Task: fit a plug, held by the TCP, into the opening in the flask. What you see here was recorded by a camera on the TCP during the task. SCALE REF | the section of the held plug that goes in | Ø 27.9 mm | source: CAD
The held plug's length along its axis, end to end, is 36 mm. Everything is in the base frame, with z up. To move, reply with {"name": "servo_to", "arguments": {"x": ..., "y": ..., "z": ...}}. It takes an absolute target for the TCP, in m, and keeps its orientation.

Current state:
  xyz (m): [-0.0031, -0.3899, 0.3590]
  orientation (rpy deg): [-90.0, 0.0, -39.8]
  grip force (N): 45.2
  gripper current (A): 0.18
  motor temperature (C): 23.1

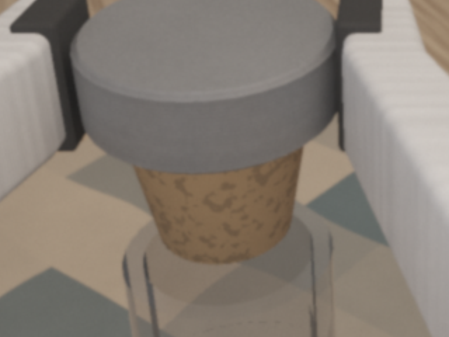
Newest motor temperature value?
23.1 C
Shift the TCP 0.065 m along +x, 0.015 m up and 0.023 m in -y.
{"name": "servo_to", "arguments": {"x": 0.0619, "y": -0.4129, "z": 0.3740}}
